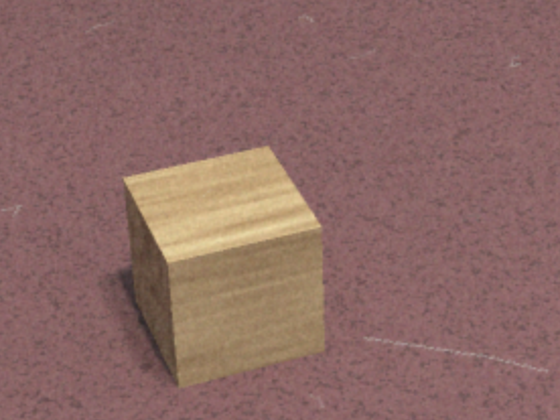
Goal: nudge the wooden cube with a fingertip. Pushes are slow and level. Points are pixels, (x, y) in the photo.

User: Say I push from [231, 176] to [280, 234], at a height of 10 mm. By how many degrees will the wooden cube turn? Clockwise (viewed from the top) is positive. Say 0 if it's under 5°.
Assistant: 14
